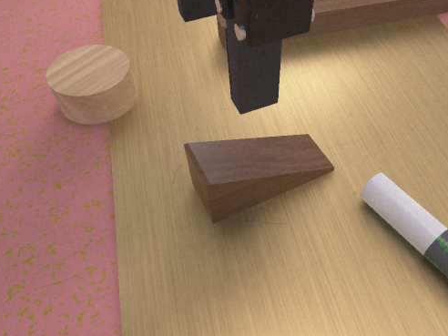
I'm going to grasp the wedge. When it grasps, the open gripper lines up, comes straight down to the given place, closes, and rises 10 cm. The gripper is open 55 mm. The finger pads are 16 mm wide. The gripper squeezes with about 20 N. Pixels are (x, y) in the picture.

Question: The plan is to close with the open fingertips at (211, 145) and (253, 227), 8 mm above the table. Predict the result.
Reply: It's held firmly, and lifts cleanly.
